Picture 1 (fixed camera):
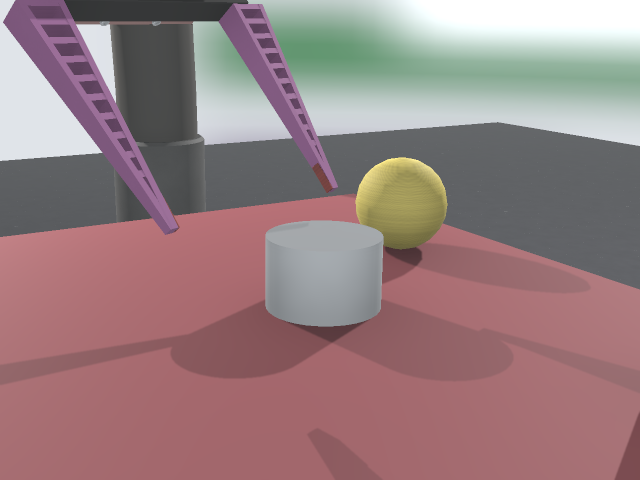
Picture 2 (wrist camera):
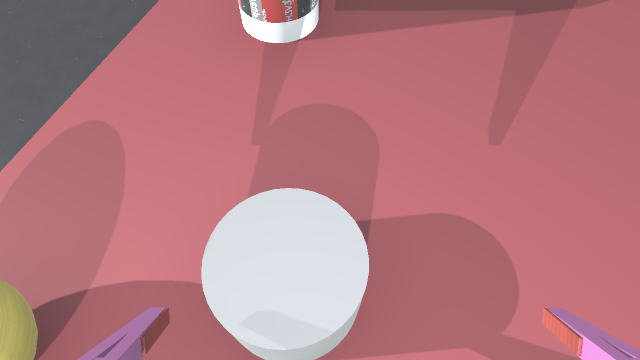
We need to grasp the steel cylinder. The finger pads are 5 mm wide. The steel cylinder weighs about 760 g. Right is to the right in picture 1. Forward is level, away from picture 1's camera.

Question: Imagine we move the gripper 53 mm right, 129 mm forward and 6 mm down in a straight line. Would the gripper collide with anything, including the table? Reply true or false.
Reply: true
